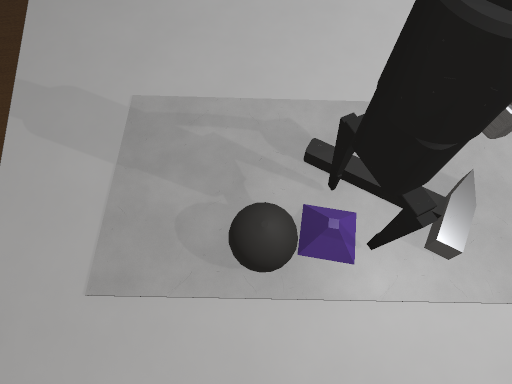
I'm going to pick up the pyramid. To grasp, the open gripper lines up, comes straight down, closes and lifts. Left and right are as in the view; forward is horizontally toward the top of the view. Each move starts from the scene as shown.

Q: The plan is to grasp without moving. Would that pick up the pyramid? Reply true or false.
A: false

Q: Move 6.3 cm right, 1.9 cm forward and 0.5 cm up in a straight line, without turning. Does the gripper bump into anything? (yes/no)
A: yes

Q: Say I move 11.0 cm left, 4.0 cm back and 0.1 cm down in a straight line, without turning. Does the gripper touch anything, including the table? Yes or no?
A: Yes

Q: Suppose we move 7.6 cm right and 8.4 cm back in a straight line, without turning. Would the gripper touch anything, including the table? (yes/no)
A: no

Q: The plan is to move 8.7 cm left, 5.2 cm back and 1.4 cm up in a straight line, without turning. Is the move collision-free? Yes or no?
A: No
